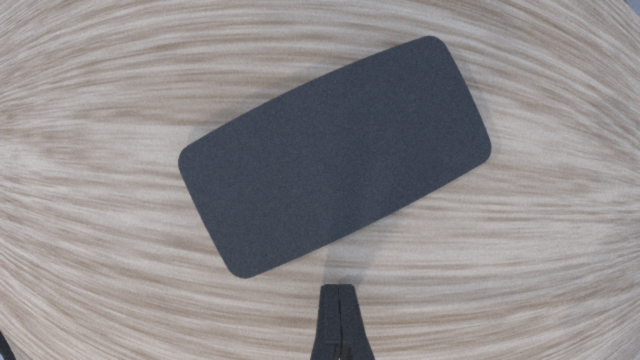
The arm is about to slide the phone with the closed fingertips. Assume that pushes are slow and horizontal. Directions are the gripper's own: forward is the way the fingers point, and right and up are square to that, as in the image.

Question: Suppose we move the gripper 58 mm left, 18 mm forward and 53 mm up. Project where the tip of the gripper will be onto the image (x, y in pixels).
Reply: (211, 174)

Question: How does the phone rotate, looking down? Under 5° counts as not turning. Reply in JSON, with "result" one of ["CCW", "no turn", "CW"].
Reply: {"result": "CW"}

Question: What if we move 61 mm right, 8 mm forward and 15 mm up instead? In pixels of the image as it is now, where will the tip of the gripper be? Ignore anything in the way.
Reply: (456, 256)

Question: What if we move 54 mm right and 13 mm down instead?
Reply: (434, 306)
